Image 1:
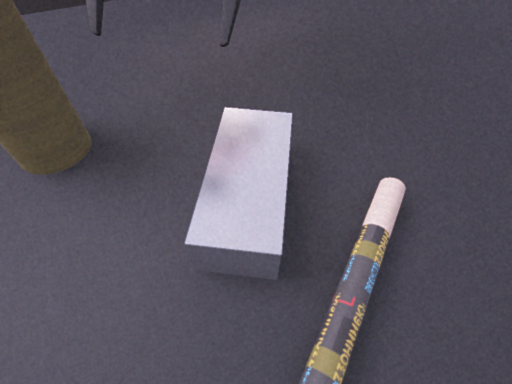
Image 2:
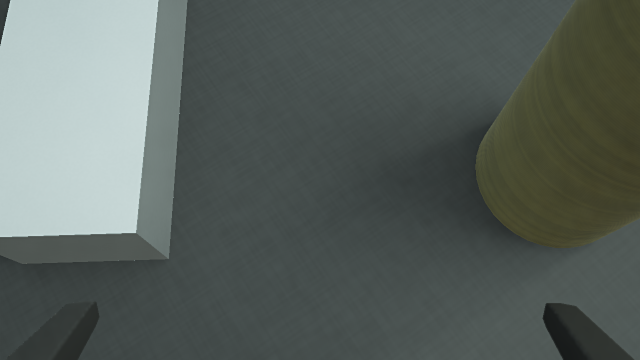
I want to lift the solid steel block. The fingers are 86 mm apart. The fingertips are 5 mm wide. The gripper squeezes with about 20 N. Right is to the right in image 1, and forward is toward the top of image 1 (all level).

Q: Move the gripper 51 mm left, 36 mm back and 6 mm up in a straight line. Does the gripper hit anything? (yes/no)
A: yes
